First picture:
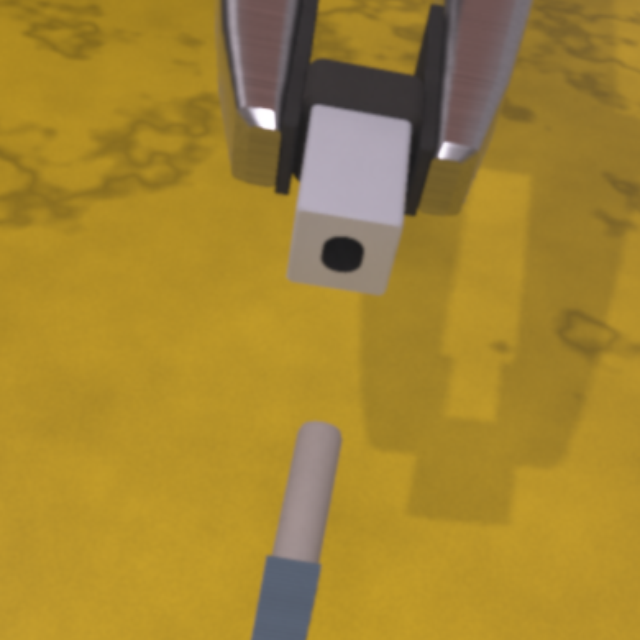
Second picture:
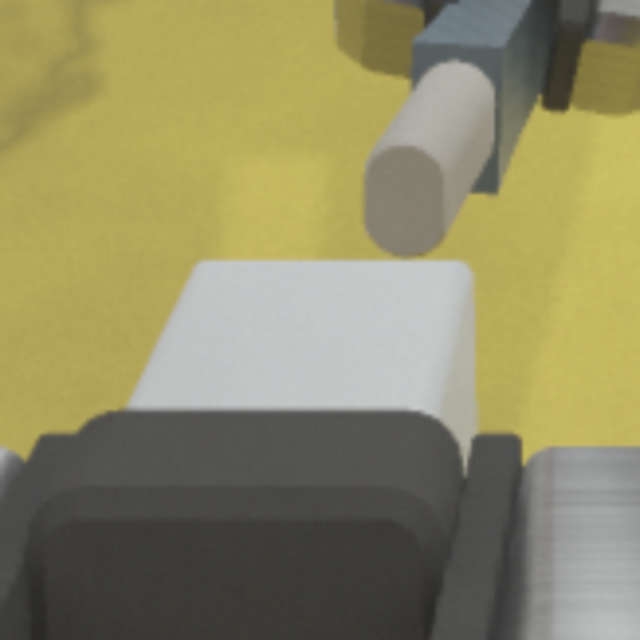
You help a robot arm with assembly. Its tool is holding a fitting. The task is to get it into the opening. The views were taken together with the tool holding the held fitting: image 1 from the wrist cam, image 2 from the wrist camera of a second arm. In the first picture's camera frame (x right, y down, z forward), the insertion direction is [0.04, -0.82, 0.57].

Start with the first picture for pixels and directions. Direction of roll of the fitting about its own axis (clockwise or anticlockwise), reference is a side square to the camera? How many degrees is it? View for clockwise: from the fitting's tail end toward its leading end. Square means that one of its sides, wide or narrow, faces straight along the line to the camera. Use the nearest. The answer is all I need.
anticlockwise, 1.6°

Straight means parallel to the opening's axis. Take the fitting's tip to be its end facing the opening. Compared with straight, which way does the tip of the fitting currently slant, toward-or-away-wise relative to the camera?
Toward the camera

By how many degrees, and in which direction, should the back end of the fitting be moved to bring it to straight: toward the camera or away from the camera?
4.0°, toward the camera

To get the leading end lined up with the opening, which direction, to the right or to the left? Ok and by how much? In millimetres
0.0 mm

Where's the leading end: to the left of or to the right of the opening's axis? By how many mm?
0.0 mm

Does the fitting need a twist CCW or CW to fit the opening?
It needs a 2.5° twist CW.

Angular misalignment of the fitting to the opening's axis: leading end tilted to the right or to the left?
right

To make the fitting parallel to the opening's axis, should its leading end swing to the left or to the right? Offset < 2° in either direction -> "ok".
left

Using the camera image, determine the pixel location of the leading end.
(320, 434)

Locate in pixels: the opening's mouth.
(342, 254)

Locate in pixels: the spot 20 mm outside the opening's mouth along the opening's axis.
(328, 373)

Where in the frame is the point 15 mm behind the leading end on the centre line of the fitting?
(298, 545)

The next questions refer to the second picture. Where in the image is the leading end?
(404, 200)

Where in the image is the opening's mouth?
(337, 411)

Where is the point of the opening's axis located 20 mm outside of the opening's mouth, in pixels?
(385, 259)

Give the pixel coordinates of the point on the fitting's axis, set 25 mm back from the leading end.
(469, 94)

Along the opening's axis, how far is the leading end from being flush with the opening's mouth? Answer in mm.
29.2 mm

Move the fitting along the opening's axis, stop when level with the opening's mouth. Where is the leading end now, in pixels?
(337, 410)

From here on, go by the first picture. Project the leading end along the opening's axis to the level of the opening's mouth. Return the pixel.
(342, 254)
